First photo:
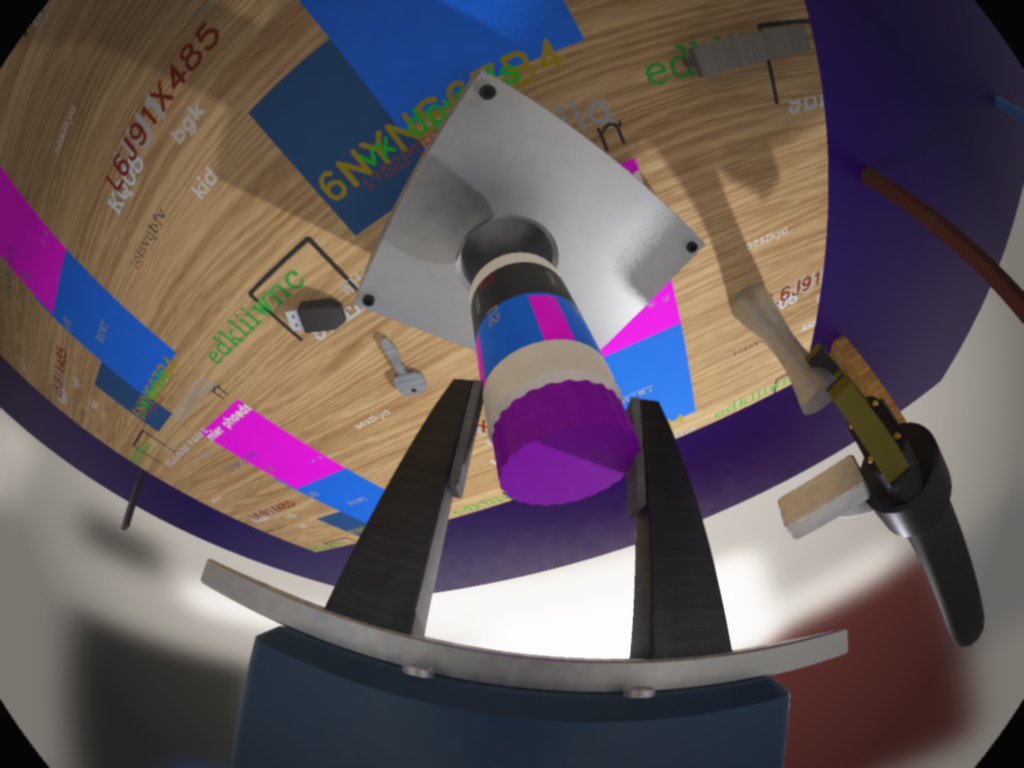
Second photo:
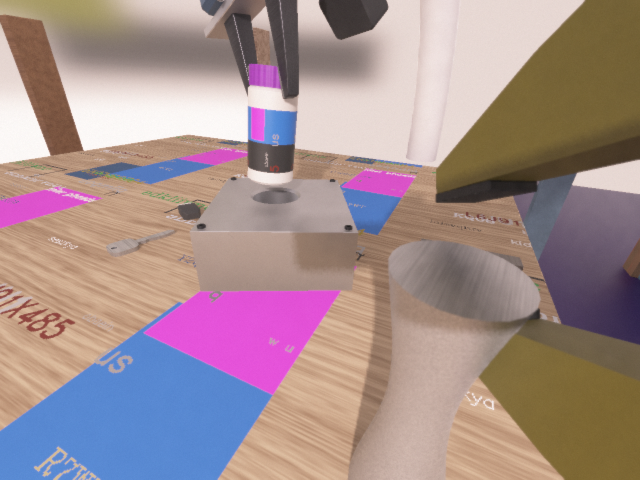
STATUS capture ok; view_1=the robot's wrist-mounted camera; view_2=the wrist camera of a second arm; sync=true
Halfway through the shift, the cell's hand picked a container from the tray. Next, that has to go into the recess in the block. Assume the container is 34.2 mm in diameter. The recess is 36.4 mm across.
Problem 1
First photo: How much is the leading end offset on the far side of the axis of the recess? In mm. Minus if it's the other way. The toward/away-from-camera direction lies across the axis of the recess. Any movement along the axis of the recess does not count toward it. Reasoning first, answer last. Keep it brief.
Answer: The first photo: leading end at (516, 292), recess at (507, 262)
The second photo: leading end at (270, 179), recess at (275, 195)
Let g be the gap along the axis, d the offset away from the first photo's camera, and s the offset to the right in the first photo
s ≈ 0.4 mm
In the first photo it looks 11.6 mm out along the axis: 0.5 g + 0.86 d = 11.6
In the second photo it looks 12.1 mm out along the axis: 0.94 g - 0.22 d - 0.25 s = 12.1
Solving: g = 14.2 mm, d = 5.2 mm
Final answer: 5.2

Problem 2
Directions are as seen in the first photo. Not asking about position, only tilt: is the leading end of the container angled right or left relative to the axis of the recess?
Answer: left

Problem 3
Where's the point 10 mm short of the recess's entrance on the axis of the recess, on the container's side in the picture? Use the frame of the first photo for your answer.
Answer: (510, 275)

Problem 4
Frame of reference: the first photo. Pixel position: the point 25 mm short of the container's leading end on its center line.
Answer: (529, 332)

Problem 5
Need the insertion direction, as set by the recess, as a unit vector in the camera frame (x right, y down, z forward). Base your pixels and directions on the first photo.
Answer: [-0.12, -0.74, 0.66]

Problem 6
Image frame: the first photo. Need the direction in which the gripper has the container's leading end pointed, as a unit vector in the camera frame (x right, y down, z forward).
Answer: [-0.15, -0.69, 0.71]

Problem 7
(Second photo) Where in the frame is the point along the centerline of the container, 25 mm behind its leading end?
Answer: (271, 146)

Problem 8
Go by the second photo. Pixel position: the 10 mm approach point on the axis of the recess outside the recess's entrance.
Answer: (275, 183)

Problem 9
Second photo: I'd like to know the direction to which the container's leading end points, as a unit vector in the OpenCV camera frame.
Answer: [-0.11, 0.89, 0.45]

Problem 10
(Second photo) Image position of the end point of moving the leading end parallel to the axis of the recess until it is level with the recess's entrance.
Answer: (271, 196)

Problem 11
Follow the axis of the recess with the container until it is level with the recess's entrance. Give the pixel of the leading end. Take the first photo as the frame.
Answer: (511, 273)

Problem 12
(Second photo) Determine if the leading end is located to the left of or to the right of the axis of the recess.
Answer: left

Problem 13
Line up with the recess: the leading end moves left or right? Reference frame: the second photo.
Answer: right
